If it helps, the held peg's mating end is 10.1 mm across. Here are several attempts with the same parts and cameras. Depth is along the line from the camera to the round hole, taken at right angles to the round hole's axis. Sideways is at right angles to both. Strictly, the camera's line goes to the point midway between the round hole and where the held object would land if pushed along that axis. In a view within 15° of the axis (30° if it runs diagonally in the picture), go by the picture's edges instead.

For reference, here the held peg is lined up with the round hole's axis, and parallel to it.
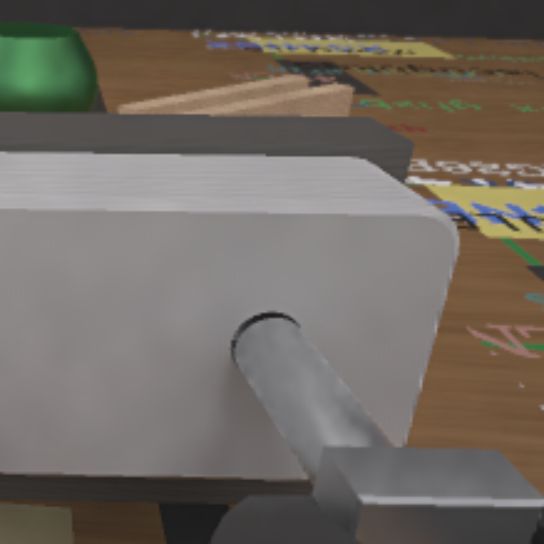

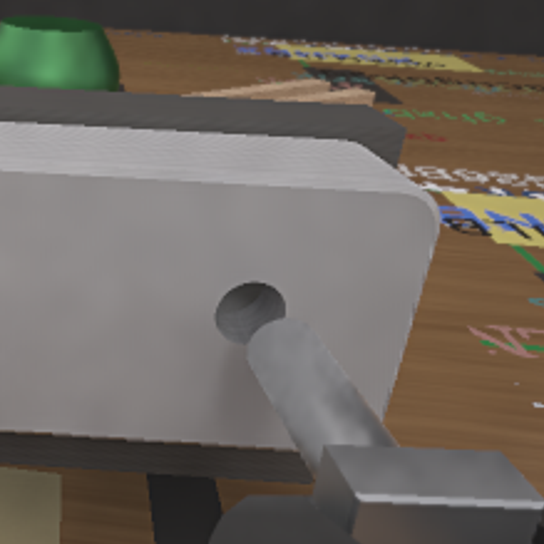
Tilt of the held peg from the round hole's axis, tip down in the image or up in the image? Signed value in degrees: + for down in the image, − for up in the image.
0
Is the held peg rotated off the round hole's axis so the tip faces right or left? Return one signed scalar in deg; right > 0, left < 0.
0
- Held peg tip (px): (282, 349)
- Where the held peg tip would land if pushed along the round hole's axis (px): (266, 325)

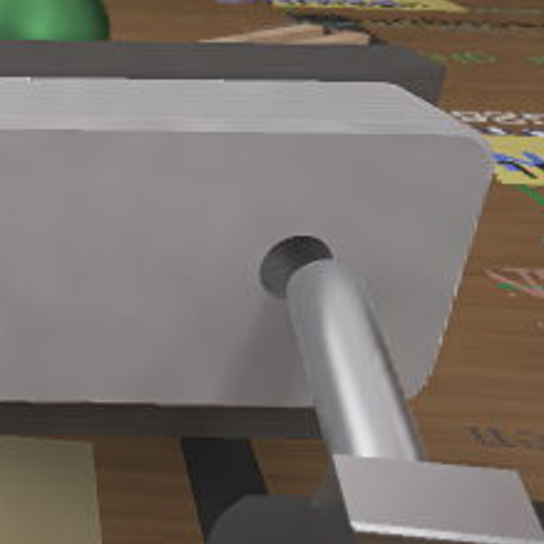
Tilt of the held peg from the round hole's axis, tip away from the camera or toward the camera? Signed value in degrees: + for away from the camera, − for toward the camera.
-5
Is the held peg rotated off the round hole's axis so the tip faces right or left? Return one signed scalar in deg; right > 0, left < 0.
14
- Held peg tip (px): (324, 288)
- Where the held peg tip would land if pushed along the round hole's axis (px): (306, 267)
